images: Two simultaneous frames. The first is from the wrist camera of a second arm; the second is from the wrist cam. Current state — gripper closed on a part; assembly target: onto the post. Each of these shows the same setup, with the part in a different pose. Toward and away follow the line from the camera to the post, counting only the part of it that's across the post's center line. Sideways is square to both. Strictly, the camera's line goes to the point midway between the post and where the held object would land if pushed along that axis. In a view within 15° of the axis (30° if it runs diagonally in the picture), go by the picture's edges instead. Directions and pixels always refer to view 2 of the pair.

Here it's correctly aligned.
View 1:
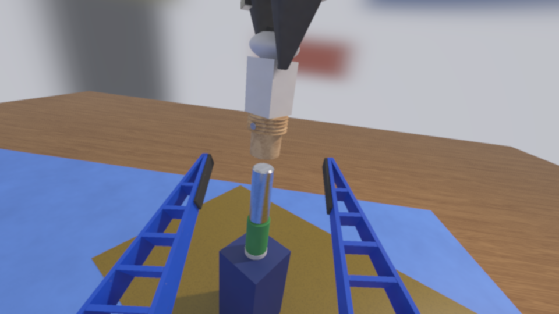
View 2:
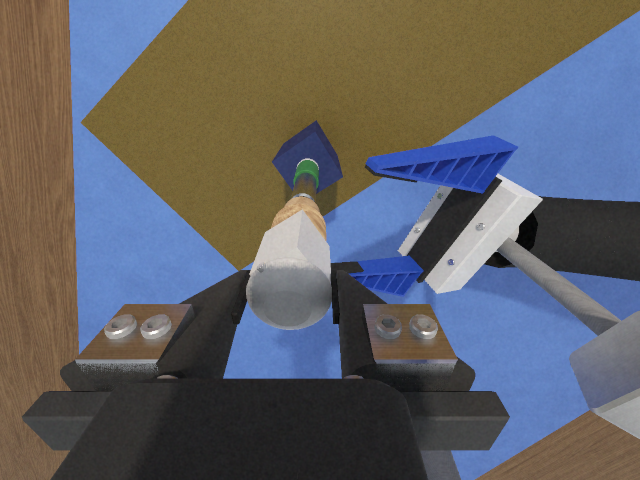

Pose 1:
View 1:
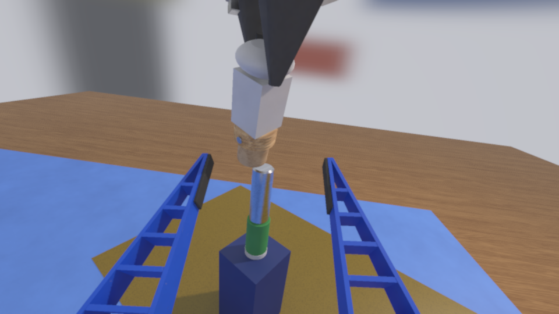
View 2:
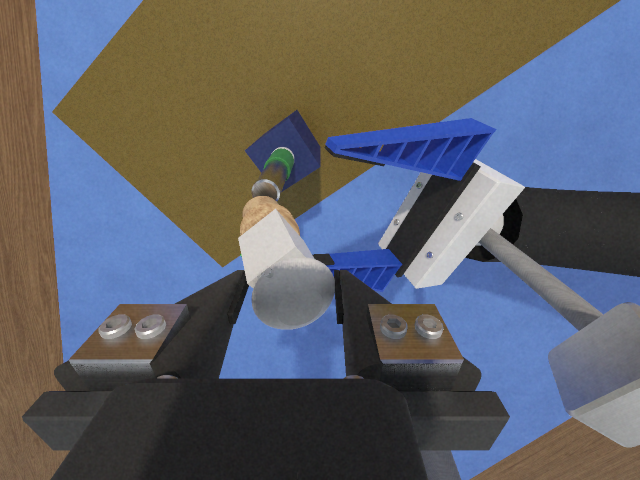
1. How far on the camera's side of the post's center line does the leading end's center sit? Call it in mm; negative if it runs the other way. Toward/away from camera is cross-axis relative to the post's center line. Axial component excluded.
-8.5
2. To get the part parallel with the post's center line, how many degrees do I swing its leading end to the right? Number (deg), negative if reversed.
18
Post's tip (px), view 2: (265, 193)
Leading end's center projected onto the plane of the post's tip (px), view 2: (264, 208)

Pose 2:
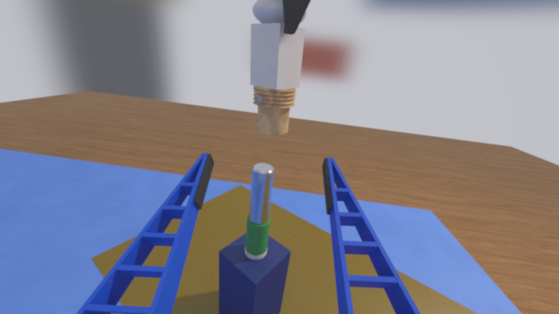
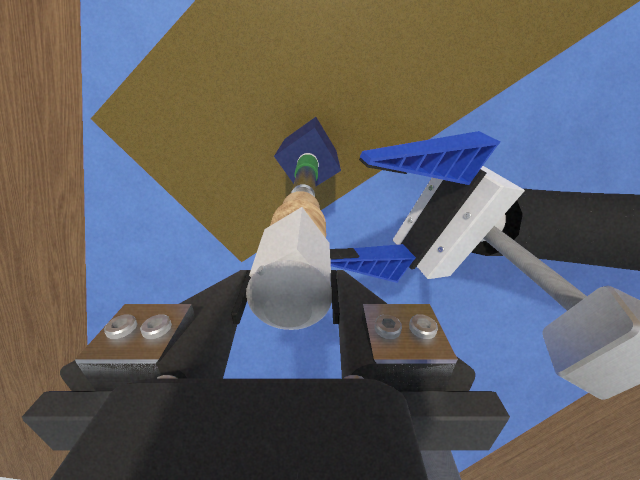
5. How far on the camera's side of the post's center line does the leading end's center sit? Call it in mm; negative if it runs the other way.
4.0
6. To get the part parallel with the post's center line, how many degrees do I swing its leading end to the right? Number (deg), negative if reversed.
1
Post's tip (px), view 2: (303, 196)
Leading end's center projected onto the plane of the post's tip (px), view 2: (303, 191)

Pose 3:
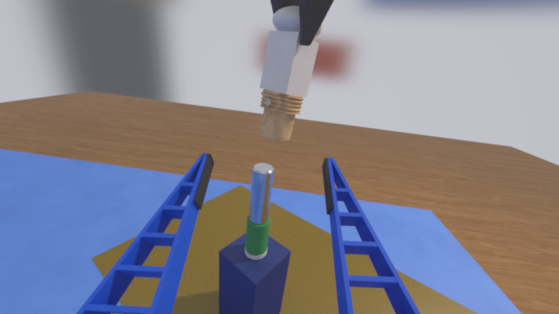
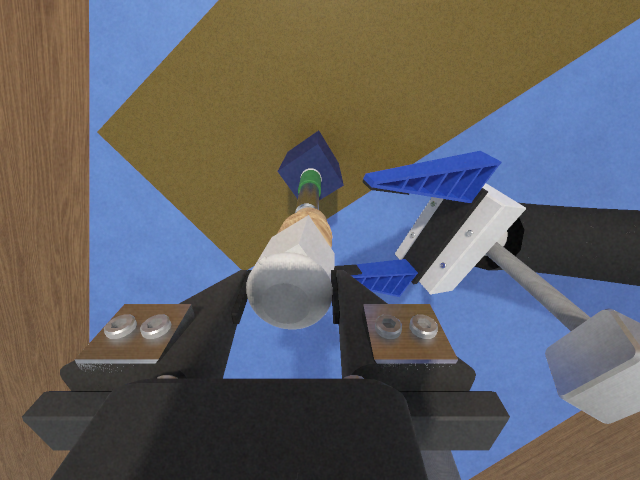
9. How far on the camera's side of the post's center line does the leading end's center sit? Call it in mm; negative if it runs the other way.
5.6
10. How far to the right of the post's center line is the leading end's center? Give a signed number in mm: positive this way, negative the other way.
2.4
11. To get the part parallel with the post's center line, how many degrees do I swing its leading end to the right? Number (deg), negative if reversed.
-4
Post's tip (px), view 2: (306, 215)
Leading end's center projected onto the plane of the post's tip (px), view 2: (310, 208)

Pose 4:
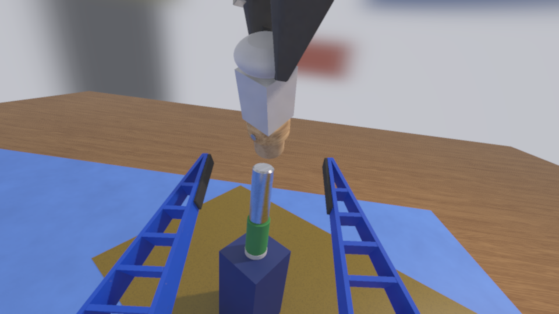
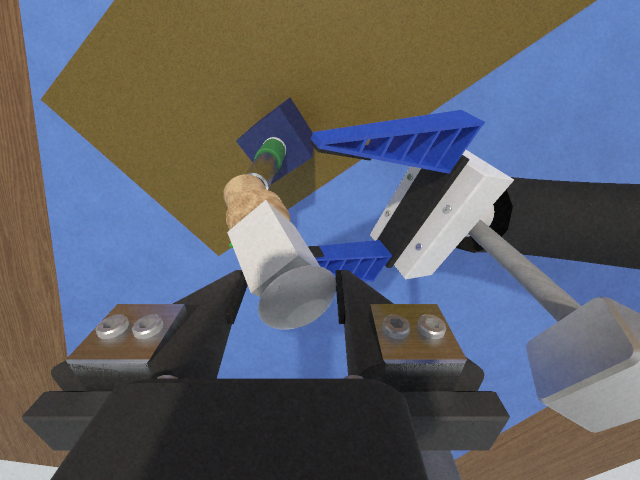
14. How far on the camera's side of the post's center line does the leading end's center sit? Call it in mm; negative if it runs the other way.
2.1
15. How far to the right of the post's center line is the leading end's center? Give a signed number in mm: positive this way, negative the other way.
-2.9
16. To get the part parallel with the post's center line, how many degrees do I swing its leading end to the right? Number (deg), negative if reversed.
30
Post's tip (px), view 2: (253, 187)
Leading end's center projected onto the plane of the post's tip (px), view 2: (250, 181)

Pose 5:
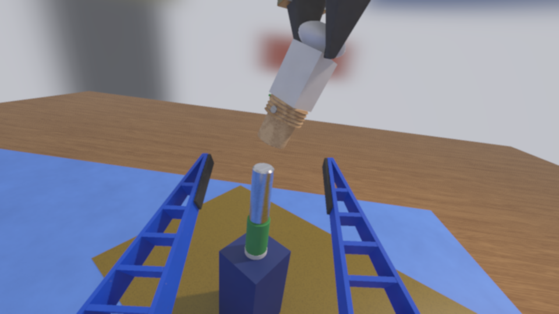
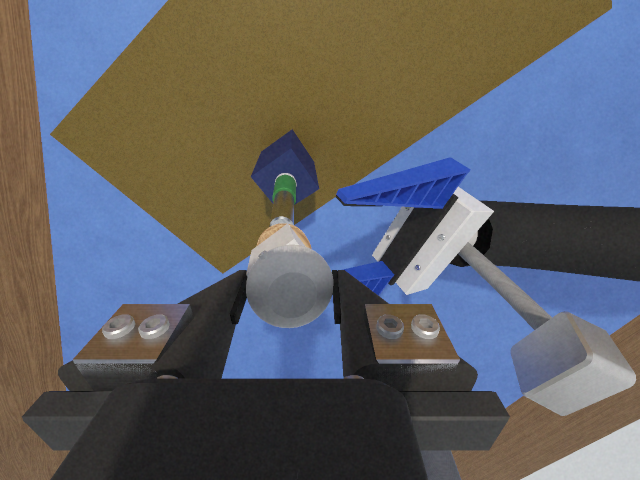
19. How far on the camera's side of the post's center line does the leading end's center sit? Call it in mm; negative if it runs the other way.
3.7
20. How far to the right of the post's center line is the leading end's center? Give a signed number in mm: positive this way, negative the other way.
0.7
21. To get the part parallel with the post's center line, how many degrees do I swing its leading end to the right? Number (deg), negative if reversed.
4
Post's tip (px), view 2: (281, 228)
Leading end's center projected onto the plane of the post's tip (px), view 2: (283, 223)
